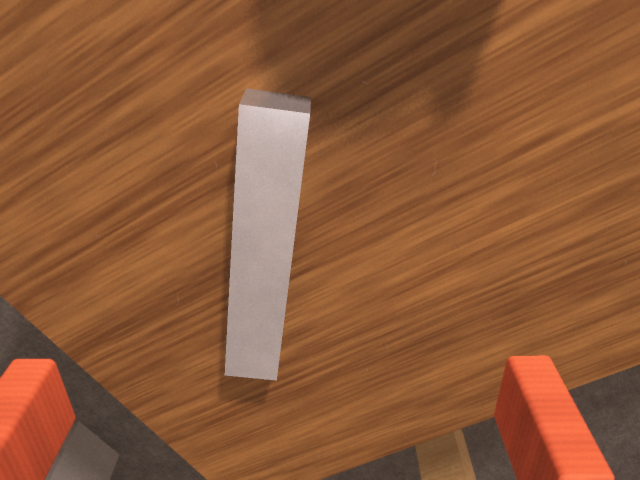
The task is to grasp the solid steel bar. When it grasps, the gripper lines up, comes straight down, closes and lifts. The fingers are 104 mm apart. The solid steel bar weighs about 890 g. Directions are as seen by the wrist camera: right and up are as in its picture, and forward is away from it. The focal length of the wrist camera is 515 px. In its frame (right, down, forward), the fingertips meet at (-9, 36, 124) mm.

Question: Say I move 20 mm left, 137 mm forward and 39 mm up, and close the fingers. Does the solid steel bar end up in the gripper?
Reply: Yes.
